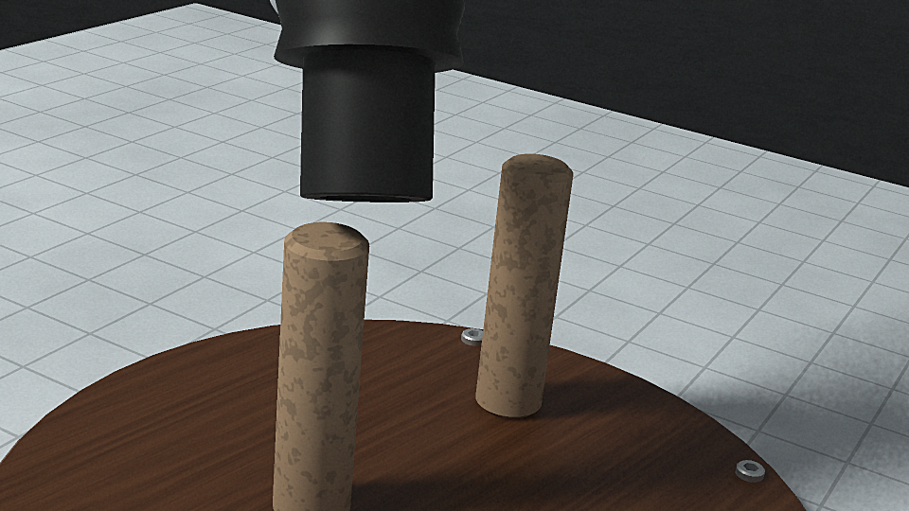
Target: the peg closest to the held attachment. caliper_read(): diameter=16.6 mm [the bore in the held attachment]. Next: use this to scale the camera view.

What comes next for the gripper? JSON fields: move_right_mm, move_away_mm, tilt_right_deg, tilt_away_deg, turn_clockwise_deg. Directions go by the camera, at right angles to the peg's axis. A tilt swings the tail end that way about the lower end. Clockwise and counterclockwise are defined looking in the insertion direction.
{"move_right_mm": -6.5, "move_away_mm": -0.5, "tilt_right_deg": 2, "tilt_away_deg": -26, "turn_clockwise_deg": 0}
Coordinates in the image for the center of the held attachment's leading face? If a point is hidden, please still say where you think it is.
[366, 198]
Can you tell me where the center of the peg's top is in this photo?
[327, 236]
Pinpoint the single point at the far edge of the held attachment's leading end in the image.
[366, 202]
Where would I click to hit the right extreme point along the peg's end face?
[362, 238]
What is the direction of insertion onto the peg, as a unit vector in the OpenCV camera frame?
[-0.09, 0.91, 0.41]
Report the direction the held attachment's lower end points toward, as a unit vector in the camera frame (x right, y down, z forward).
[-0.02, 1.00, -0.02]
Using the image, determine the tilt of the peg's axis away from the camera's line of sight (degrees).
66 degrees
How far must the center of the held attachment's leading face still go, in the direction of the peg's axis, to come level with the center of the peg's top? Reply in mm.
7.6 mm
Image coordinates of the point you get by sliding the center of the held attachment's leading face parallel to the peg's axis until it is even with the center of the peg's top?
[363, 237]
